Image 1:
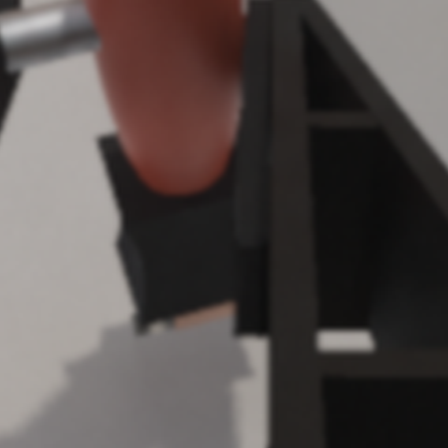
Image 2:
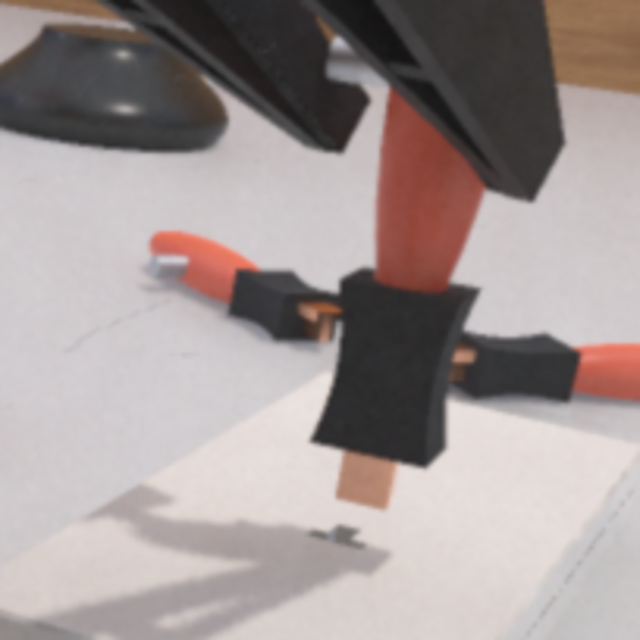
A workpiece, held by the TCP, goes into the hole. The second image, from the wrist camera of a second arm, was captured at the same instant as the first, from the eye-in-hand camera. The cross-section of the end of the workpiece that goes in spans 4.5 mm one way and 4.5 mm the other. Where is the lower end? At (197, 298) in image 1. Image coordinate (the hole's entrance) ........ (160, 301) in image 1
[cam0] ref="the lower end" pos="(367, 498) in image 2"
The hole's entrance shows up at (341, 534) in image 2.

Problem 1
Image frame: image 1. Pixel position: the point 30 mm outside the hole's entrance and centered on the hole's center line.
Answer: (133, 71)
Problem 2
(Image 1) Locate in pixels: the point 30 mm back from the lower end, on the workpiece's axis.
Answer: (170, 57)
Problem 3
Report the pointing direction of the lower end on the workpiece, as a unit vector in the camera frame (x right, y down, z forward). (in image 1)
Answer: [0.04, 0.66, 0.75]
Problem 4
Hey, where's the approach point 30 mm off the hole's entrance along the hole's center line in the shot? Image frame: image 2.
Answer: (414, 195)
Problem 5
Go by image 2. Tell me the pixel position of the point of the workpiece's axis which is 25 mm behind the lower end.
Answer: (426, 205)
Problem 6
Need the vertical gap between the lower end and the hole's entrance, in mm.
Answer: 5 mm
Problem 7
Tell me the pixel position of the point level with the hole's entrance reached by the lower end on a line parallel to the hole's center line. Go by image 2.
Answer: (355, 551)
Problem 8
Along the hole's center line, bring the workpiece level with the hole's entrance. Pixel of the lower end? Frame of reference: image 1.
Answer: (200, 329)
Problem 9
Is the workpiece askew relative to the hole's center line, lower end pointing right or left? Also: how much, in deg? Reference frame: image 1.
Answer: right, 1 degree
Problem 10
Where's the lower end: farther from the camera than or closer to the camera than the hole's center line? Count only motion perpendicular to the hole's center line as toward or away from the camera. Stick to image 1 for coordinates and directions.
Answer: closer
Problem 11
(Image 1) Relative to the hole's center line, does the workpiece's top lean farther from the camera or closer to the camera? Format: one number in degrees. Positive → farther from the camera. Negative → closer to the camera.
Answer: 0
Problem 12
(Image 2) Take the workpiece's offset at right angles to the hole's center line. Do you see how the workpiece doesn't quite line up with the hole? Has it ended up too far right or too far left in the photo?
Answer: It's ended up too far right.
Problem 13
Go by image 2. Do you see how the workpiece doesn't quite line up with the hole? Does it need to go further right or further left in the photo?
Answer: It needs to go further left.
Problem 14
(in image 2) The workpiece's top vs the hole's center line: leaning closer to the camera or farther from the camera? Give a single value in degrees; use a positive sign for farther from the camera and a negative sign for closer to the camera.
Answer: 0
